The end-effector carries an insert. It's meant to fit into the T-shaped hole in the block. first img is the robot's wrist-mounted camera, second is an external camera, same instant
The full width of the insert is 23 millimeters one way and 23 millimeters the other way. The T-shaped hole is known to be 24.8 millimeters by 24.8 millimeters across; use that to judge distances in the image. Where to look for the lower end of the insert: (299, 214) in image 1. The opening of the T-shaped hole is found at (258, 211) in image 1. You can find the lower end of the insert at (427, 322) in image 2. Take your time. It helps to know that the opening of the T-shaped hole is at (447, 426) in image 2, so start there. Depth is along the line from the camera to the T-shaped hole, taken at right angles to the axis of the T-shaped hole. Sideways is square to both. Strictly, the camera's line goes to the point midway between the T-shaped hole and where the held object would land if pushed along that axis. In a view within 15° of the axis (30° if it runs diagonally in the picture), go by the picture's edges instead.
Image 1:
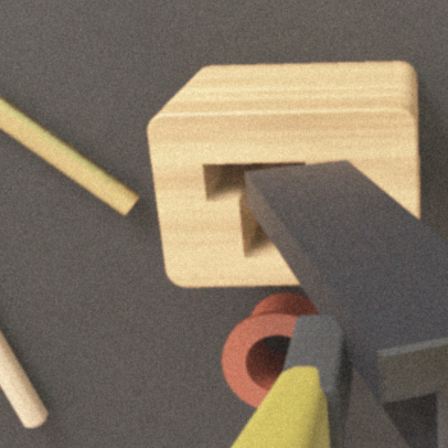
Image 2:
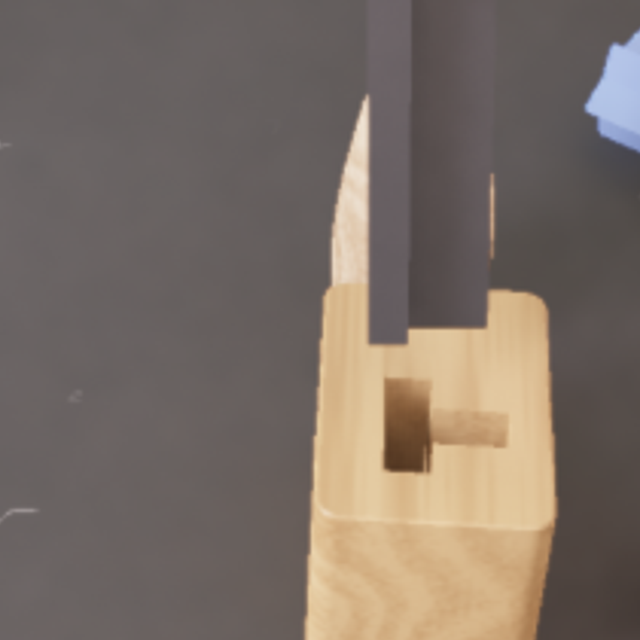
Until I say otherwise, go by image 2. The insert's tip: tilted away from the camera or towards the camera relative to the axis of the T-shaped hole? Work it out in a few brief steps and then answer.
Tip at (427, 322)
50 mm back along its center line: (430, 76)
If it were straight, that would be at (448, 124)
The difference has a component of 59.0 px away from the camera
At about 3.51 px/mm, that's 59.0 / 3.51 = 16.8 mm
Its tail end leans asin(16.8 / 50) = 20° that way, so its tip points towards the camera
Answer: Towards

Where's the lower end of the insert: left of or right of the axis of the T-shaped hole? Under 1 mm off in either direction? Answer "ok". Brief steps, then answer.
Tip at (427, 322), T-shaped hole at (447, 426)
Gap along the axis ≈ 16.0 mm
Pushed straight in, it lands at (421, 379)
Its miss has a component of 31.6 px left
Scale that way ≈ 5.13 px/mm
Offset = 31.6 / 5.13 = 6.2 mm
Answer: Left

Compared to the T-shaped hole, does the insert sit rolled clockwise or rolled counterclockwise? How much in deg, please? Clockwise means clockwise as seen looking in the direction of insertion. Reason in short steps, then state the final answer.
Across its tip, its midline runs from (371, 321) to (483, 322)
Matched to the T-shaped hole, that would run from (371, 321) to (483, 322)
So it's rolled about 0°
Answer: 0 deg

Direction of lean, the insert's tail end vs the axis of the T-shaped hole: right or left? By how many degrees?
Left, 5 deg

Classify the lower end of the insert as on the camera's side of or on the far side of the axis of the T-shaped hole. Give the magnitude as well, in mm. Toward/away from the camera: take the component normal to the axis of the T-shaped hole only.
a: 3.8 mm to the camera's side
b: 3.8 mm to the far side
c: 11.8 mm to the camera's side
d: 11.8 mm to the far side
d

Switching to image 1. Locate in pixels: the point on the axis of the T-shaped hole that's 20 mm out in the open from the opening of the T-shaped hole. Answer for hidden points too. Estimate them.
(244, 243)

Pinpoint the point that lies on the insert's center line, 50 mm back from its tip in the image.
(363, 292)

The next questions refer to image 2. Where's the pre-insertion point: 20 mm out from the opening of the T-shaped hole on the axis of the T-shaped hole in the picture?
(456, 355)

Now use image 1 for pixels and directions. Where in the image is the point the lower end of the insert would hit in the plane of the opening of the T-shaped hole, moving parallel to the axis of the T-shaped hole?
(307, 190)

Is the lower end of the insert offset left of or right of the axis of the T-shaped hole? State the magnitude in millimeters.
Right, 9.2 mm

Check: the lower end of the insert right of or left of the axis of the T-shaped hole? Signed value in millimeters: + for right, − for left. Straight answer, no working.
9.2
